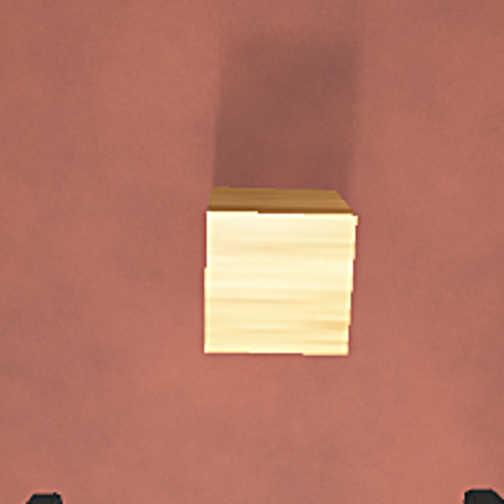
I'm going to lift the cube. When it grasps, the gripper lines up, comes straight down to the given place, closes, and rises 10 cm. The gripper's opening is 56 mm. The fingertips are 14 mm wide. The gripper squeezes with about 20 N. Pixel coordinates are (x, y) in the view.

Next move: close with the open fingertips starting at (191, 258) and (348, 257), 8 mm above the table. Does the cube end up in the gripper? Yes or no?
Yes
